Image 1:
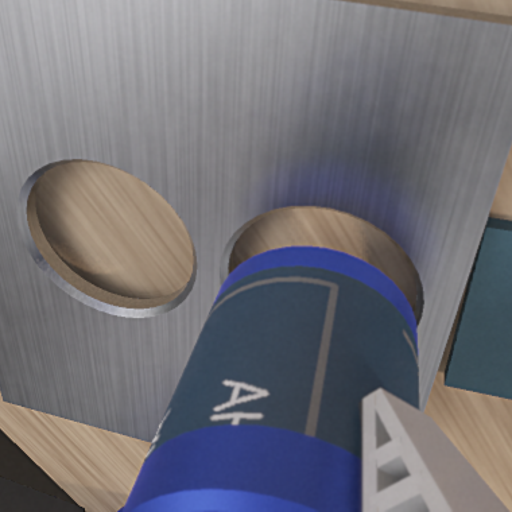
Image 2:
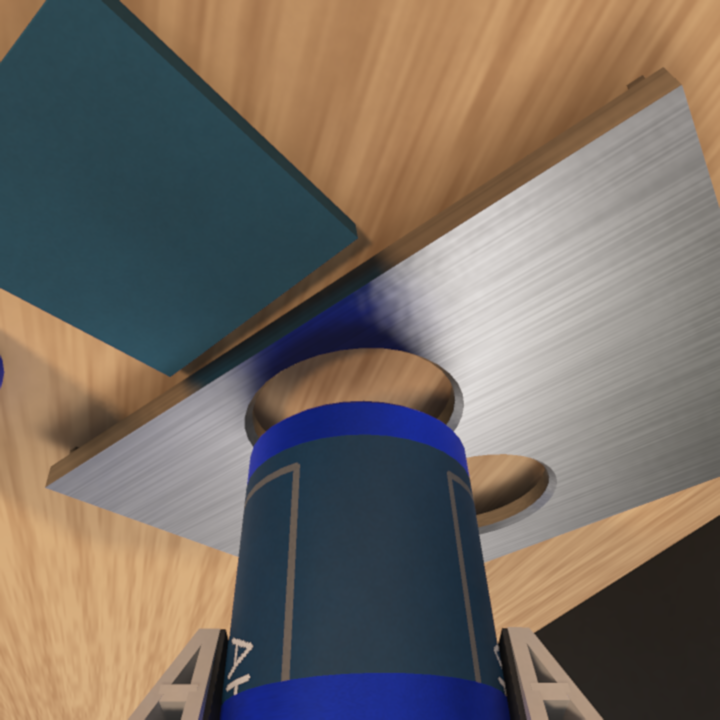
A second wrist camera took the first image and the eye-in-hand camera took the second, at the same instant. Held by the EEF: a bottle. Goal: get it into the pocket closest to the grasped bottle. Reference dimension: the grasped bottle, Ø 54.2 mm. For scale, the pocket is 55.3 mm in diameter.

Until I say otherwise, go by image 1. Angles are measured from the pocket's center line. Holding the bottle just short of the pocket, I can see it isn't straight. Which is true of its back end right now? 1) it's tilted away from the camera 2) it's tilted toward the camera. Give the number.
2

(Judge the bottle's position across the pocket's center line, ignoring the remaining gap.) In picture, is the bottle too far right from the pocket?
Yes

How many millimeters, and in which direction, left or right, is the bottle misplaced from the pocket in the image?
1.4 mm, right

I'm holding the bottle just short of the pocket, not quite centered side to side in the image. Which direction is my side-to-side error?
Rightward.

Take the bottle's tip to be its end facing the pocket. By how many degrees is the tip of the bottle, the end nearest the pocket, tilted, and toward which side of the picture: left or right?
3° to the left
